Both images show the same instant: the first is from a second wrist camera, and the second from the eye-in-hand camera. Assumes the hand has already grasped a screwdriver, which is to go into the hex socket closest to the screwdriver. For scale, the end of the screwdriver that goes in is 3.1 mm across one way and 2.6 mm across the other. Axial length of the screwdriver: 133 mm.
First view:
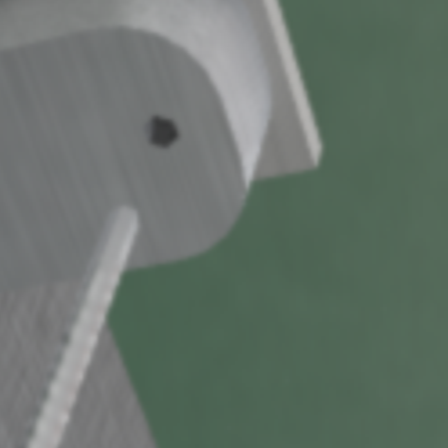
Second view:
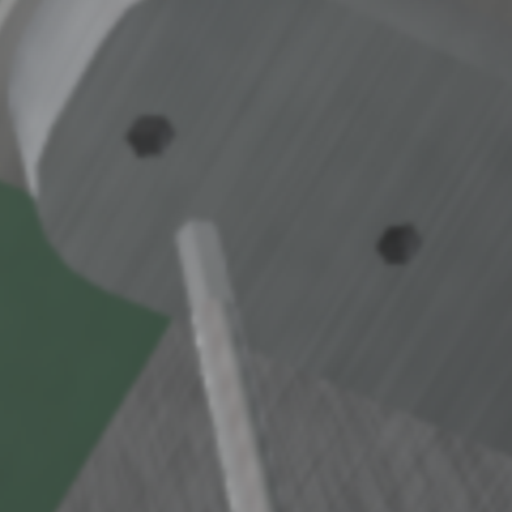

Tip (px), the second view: (197, 236)
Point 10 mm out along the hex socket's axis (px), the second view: (174, 199)
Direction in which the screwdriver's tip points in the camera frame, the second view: [-0.11, -0.38, 0.92]
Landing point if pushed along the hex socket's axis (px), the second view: (159, 138)
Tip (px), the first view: (124, 217)
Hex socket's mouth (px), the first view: (161, 132)
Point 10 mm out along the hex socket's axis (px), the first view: (141, 187)
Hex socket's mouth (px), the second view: (150, 135)

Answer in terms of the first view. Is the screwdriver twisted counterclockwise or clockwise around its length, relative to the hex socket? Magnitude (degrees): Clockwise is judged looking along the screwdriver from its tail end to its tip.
Unclear from this view: somewhere between 31 degrees clockwise and 3 degrees clockwise. A closer look or another angle would help.

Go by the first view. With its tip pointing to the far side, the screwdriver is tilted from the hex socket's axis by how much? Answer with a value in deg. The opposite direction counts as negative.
+5
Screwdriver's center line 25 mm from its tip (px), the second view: (247, 459)
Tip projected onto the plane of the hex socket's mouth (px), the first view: (154, 134)

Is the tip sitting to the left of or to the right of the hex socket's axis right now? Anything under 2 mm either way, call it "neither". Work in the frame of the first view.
neither

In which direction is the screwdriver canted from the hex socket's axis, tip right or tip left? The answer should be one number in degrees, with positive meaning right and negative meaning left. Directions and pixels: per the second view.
+5

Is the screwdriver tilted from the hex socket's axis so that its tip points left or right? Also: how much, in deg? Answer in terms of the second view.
Right, 5 degrees

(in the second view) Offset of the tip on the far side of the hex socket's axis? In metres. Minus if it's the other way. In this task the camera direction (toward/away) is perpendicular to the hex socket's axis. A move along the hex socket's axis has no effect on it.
+0.0005
